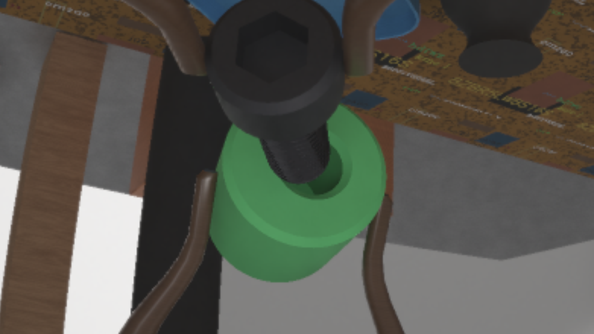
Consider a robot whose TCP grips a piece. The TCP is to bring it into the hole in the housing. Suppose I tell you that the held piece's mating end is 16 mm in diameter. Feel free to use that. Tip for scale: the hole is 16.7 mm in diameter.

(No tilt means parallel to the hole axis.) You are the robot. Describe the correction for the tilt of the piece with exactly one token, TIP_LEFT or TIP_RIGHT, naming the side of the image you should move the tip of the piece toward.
TIP_LEFT
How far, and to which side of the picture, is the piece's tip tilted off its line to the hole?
18° to the right
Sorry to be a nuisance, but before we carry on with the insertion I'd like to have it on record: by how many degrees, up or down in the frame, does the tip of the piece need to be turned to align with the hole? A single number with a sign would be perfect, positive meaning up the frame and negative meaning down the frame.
-5°
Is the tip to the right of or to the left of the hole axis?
Left
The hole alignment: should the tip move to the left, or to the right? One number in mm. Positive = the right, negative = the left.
5.0
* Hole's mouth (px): (314, 162)
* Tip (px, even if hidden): (299, 155)
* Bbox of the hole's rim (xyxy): [282, 132, 344, 192]
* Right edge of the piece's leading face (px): (328, 156)
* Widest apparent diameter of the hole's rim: 64 px
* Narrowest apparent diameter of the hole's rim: 57 px
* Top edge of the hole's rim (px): (315, 133)
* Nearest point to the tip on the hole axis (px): (318, 155)
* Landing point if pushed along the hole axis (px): (295, 161)
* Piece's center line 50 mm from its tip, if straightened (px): (361, 52)
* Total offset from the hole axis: 5.0 mm
